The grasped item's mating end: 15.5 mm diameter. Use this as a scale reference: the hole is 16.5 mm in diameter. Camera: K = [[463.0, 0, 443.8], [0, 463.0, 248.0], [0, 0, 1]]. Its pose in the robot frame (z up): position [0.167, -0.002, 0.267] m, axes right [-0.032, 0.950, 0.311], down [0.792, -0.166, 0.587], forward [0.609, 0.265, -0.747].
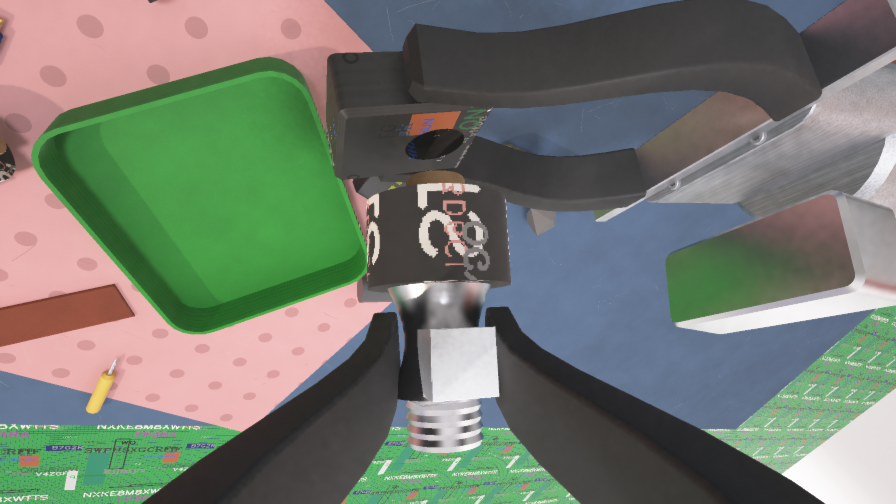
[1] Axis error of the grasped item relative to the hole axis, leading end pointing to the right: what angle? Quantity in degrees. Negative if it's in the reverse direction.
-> +11
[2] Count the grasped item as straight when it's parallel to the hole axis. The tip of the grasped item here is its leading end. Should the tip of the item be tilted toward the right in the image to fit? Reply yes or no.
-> no
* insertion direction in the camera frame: [-0.23, -0.94, 0.24]
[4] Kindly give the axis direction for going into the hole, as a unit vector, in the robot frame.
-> [-0.59, 0.00, -0.81]
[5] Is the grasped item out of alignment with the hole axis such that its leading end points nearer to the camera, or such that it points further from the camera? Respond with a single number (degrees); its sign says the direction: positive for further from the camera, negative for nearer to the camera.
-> -4
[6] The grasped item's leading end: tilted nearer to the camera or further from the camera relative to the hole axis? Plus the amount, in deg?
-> 4° nearer
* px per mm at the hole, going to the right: 3.7
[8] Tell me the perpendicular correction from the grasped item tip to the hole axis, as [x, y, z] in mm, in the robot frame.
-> [0.6, 2.5, -0.5]
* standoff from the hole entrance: 10.3 mm
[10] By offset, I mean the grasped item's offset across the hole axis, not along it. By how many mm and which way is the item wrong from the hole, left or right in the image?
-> 2.2 mm left
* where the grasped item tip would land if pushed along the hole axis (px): (426, 144)
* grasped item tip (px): (435, 179)
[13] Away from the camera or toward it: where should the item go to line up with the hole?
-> Away from it
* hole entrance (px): (434, 145)
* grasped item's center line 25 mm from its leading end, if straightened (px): (457, 270)
